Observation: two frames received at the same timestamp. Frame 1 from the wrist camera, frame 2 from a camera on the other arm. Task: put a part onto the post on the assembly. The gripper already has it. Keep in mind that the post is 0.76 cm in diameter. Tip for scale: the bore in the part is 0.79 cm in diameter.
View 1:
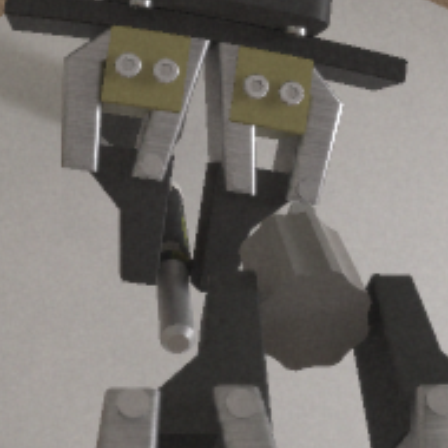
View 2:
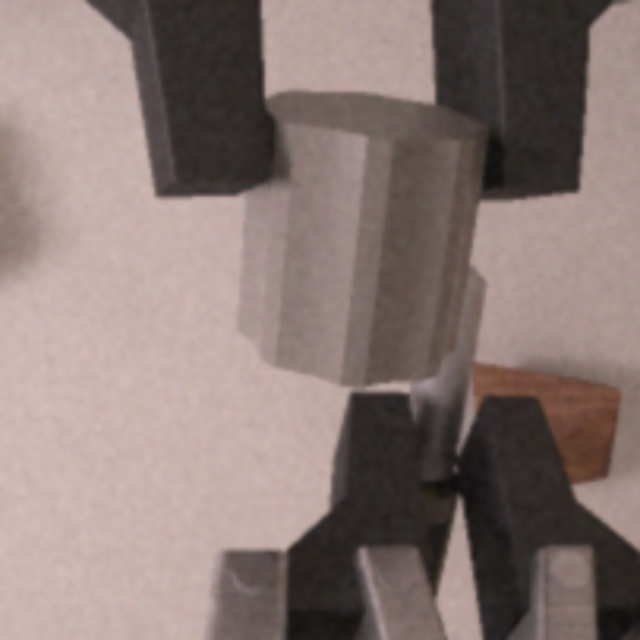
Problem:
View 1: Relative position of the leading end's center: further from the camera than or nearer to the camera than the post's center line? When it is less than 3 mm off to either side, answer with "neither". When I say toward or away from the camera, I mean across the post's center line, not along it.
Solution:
nearer

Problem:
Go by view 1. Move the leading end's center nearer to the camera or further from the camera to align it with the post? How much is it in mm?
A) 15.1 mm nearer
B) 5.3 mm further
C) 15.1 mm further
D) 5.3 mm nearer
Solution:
C

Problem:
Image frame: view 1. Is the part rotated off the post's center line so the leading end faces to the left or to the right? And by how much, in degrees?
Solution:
1 degree right

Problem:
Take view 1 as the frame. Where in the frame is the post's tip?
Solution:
x=178, y=343

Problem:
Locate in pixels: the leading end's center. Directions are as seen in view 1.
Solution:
x=290, y=258

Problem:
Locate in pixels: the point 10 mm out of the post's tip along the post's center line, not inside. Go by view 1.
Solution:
x=181, y=374

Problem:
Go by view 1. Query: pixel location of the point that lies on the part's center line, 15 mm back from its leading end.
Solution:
x=306, y=301

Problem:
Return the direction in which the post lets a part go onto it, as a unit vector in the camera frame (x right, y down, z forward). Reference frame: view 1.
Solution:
[0.00, -0.56, 0.83]

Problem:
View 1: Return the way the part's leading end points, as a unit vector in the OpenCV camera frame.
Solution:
[0.02, -0.56, 0.83]

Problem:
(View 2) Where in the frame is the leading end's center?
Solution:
x=346, y=337

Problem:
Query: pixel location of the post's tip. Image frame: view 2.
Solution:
x=457, y=267

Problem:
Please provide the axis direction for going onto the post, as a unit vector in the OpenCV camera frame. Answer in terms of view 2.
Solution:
[-0.01, 0.85, 0.53]

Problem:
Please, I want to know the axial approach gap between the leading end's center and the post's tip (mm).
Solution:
1.2

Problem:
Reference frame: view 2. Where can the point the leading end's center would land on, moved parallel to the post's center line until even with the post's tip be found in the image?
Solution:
x=345, y=349

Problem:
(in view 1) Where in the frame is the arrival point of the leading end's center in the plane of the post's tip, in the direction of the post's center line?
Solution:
x=289, y=254

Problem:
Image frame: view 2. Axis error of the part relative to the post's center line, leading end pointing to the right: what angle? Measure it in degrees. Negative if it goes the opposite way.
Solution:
-1
